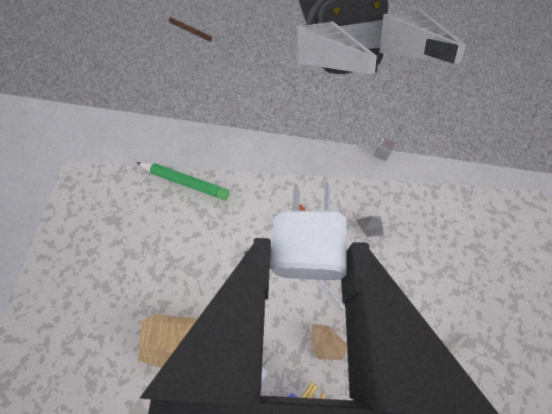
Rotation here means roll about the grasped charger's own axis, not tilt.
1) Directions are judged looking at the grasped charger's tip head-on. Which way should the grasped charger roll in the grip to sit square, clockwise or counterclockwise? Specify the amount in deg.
Counterclockwise, 15 degrees

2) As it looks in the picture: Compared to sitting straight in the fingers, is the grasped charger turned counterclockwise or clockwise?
Counterclockwise
